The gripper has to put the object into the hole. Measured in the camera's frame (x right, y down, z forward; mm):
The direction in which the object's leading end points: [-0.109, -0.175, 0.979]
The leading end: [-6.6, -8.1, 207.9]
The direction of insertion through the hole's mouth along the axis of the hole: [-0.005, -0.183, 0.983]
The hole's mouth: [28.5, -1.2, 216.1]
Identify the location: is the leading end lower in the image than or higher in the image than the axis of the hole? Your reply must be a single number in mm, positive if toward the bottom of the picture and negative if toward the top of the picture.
-8.4

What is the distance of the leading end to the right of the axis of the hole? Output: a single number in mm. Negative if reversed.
-35.1

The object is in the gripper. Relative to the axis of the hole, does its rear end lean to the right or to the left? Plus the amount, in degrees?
right, 6.0 degrees
